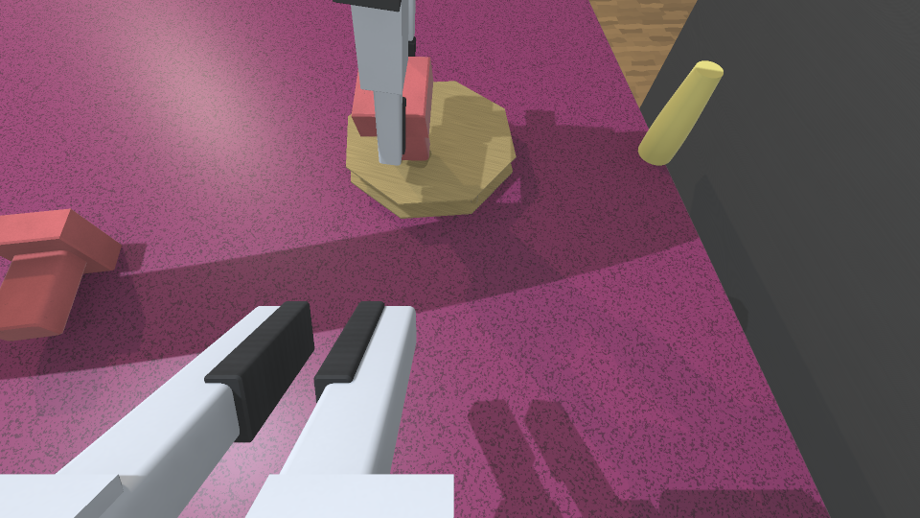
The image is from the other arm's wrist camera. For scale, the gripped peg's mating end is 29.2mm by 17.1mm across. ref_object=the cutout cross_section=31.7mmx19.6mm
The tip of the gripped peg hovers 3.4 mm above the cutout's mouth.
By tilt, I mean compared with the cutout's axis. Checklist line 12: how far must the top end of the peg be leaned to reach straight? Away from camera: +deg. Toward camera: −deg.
12°
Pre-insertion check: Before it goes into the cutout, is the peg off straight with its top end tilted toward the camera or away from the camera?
Its top end is tilted 12° toward the camera.
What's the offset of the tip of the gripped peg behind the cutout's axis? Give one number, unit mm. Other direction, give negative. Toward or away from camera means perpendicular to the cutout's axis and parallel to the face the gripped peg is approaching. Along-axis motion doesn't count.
0.6
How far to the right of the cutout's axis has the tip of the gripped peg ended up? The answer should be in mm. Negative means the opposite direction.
1.2
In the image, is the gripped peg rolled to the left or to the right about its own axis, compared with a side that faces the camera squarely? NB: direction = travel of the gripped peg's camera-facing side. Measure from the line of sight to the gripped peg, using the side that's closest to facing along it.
left
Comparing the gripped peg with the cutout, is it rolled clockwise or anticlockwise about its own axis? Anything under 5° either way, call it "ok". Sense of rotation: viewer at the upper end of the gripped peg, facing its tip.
anticlockwise
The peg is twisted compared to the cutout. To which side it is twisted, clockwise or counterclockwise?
Counterclockwise
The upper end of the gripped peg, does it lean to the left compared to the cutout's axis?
yes
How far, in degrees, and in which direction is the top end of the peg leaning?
6° to the left
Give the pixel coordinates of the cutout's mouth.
[408, 154]
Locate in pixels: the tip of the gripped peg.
[409, 150]
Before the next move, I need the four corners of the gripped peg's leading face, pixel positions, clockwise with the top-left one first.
[392, 141], [428, 142], [427, 160], [390, 159]
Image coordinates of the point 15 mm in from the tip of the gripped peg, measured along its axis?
[406, 138]
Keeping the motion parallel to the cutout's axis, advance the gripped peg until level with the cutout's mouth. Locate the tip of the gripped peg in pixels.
[410, 154]
